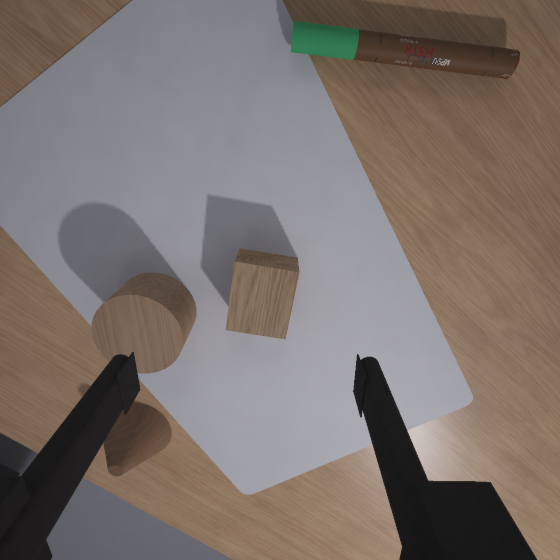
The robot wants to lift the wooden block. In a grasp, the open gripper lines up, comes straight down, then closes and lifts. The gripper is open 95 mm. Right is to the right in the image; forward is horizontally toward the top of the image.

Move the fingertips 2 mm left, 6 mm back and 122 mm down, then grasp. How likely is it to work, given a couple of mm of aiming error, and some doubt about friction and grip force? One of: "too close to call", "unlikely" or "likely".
likely

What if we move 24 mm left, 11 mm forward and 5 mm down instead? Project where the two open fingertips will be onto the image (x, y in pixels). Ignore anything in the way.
(84, 342) and (300, 344)

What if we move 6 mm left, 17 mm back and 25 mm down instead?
(149, 368) and (331, 370)
